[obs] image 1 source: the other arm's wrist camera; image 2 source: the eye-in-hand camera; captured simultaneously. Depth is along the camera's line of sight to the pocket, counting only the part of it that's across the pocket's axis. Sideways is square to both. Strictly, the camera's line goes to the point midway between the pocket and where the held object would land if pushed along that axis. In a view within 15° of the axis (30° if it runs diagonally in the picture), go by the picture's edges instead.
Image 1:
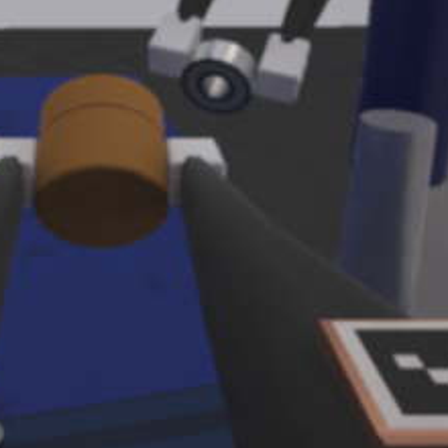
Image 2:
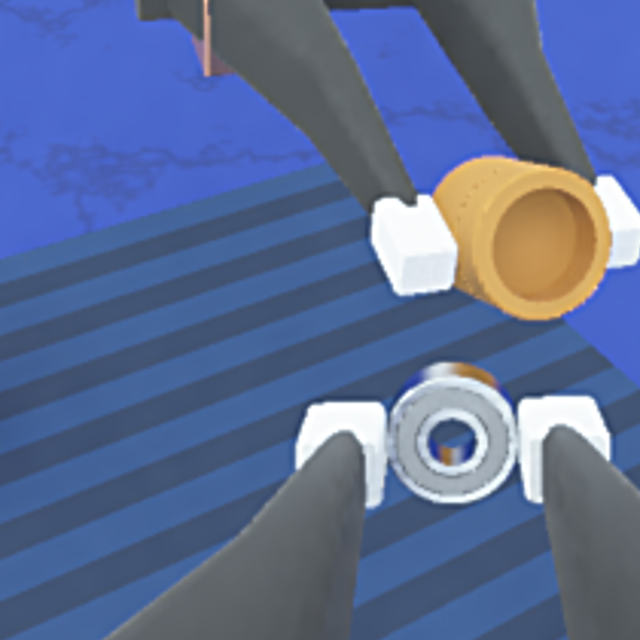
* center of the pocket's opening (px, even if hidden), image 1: (101, 118)
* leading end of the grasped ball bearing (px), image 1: (215, 86)
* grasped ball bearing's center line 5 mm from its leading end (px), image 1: (220, 74)
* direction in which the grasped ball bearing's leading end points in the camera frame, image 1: [-0.35, 0.68, -0.65]
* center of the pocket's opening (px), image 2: (545, 245)
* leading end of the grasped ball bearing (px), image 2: (451, 424)
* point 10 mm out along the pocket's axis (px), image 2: (572, 255)
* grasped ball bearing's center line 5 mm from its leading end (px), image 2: (452, 436)
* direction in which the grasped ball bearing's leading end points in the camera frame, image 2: [0.01, -0.29, 0.96]
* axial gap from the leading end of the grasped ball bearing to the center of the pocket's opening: 2.82 cm
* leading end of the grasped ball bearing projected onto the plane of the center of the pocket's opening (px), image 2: (388, 374)
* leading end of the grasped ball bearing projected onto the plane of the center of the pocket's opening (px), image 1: (228, 174)
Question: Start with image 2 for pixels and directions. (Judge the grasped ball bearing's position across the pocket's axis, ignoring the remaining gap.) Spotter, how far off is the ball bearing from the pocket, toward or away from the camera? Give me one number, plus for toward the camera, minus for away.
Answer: +13.8 mm
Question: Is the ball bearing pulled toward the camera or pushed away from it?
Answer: pulled
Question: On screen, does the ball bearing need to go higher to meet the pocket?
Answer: Yes
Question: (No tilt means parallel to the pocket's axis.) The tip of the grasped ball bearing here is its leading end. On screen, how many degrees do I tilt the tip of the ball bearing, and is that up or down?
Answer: 11°, down
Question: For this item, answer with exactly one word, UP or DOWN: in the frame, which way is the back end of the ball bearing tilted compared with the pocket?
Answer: DOWN
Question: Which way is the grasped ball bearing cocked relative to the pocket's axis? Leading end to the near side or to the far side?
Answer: far side
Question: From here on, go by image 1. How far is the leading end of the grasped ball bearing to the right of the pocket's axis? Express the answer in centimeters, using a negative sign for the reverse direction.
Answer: 2.59
